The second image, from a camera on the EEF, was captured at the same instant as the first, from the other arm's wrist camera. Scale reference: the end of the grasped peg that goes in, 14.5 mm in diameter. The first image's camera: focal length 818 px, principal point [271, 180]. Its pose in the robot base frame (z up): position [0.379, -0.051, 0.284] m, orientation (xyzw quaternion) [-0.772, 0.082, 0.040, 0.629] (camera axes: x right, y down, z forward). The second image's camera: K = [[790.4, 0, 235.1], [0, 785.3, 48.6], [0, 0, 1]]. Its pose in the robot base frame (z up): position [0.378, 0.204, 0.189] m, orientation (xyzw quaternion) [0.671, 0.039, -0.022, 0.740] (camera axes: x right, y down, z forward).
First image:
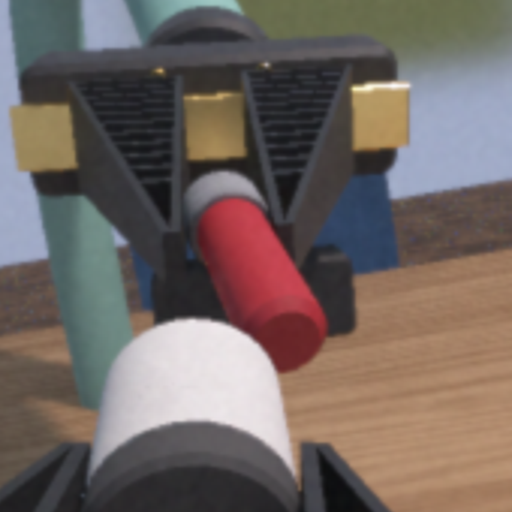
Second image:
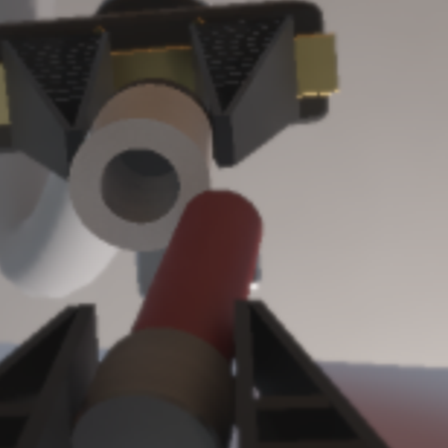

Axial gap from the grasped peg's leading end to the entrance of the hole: 8 mm
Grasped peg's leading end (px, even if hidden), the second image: [223, 221]
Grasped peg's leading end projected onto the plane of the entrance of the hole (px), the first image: [293, 367]
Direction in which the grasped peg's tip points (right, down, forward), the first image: [0.25, 0.35, -0.90]
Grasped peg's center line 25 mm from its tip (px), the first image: [250, 270]
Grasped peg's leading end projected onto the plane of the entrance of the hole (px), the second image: [223, 203]
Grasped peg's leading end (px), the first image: [287, 341]
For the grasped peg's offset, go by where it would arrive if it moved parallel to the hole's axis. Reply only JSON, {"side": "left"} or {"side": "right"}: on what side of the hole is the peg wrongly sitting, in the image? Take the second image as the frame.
{"side": "right"}
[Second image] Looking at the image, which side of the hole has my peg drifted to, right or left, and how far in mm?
Right, 16 mm
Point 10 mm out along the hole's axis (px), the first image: [191, 365]
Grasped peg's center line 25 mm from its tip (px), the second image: [195, 304]
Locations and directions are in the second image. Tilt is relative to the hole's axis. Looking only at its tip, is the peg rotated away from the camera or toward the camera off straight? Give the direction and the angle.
Toward the camera, 6°
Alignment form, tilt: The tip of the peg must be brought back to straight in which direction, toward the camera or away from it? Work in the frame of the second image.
The tip must be brought back 6° away from the camera.
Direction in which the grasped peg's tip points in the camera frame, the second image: [0.15, -0.28, 0.95]
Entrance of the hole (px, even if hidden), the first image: [192, 399]
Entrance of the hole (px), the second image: [139, 186]
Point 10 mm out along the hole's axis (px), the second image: [133, 207]
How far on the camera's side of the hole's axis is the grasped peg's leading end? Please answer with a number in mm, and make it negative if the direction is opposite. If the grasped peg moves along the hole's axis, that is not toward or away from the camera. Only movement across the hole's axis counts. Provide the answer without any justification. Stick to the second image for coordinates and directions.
-1
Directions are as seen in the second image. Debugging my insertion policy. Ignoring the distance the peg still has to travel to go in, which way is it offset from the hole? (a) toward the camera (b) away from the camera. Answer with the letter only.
b
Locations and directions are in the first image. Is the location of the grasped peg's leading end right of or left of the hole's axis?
Right
